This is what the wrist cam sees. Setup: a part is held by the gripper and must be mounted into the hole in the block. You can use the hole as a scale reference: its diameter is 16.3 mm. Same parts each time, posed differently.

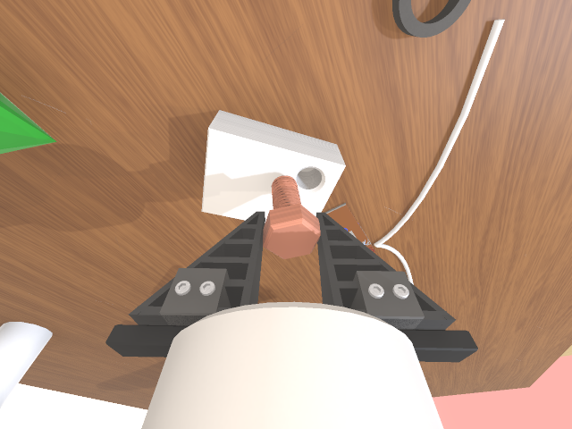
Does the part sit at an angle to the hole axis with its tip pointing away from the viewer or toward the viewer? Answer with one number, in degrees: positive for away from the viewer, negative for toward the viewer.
-1
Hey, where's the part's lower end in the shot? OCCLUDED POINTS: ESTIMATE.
(284, 185)

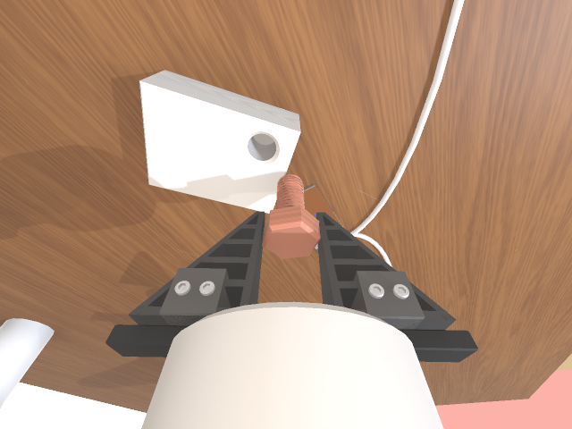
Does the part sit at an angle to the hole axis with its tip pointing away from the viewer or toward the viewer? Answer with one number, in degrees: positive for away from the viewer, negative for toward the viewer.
-3
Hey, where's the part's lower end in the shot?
(290, 184)

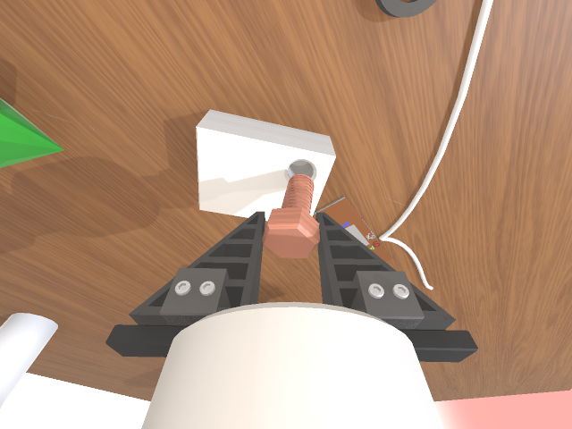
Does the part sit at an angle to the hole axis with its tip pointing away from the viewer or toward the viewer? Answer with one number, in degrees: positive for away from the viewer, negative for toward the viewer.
-3
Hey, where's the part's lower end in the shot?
(301, 183)

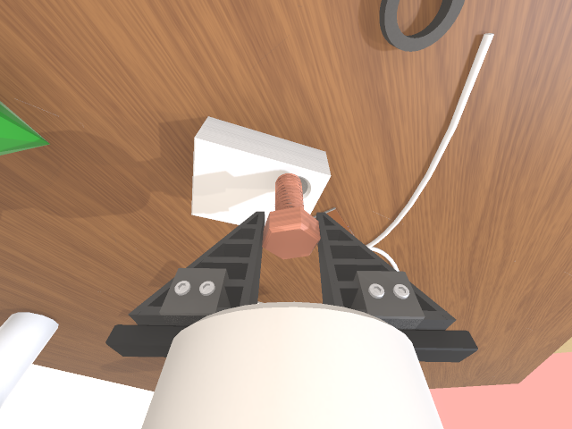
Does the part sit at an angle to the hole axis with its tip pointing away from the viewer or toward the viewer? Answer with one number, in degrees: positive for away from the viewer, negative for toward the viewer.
-2
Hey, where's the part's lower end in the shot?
(288, 183)

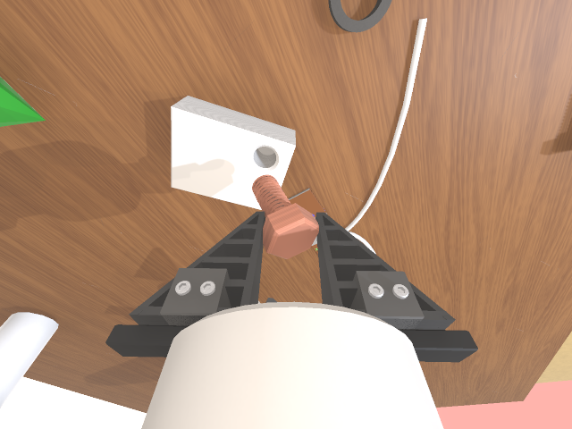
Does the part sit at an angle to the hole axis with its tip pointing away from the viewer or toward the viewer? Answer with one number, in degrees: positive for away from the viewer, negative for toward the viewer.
-1
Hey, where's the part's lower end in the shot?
(264, 185)

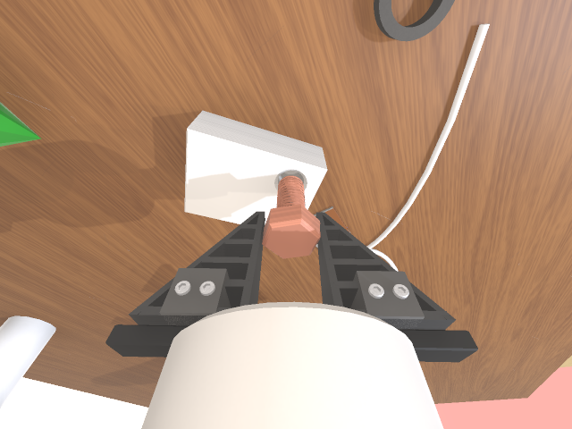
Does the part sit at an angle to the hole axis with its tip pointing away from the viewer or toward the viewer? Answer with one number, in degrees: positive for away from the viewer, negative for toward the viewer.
0
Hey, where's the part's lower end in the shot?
(290, 185)
